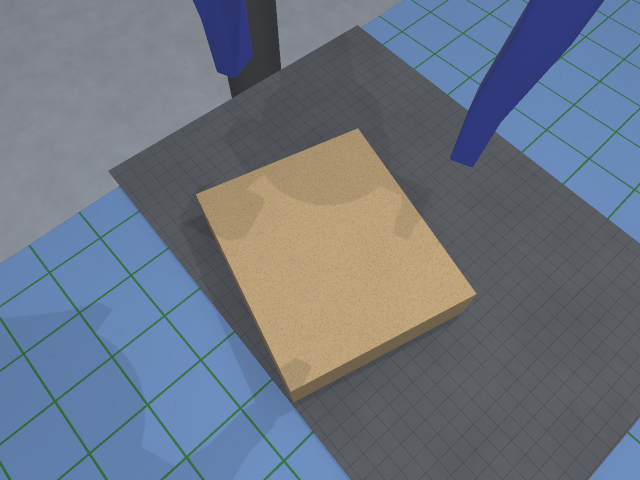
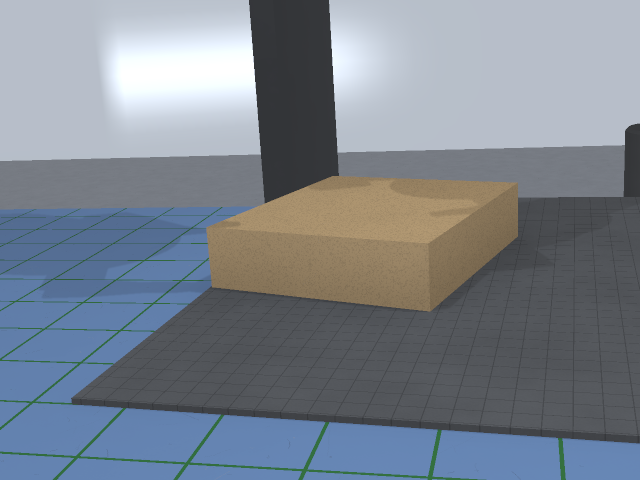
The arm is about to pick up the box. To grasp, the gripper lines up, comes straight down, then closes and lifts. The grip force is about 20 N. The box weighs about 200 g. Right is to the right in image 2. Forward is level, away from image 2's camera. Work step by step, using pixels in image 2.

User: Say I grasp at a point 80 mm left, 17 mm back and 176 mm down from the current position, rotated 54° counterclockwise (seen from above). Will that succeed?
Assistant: Open fingertips: [155, 251] and [286, 262]
Their height above the table: 16 mm
Way in: a finger hits the box at [292, 225].
Answer: No.
